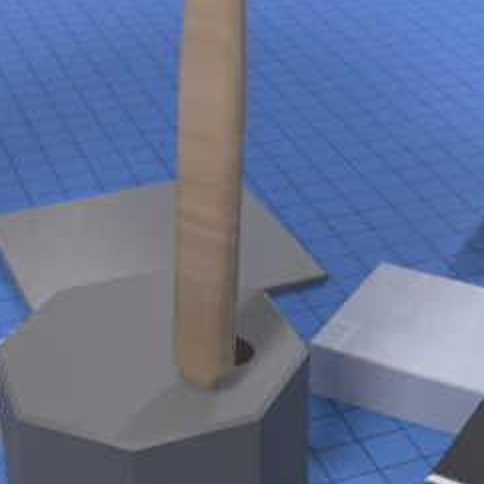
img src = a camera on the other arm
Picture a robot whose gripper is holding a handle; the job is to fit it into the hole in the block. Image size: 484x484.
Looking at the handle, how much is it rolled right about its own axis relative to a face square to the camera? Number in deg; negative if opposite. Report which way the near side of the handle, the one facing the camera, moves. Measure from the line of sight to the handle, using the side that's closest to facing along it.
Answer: -36
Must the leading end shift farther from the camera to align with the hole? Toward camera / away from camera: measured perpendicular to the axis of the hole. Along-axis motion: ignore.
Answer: yes
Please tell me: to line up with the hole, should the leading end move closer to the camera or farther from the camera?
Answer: farther
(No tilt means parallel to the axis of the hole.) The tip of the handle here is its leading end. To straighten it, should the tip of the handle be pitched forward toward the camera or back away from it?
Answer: The tip should be pitched back away from the camera.
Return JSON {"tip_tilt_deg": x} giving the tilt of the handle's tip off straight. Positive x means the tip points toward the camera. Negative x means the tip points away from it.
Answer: {"tip_tilt_deg": 3}
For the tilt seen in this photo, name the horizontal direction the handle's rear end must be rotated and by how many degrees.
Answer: Left, 3°
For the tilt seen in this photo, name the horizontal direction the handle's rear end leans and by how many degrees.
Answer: Right, 3°
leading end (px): (202, 380)
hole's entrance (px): (218, 346)
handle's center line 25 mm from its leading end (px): (206, 263)
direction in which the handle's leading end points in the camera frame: [-0.07, 0.91, 0.41]
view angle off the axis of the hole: 56°
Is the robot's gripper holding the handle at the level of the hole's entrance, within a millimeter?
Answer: yes
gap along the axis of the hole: 1 mm
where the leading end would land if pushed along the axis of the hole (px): (202, 382)
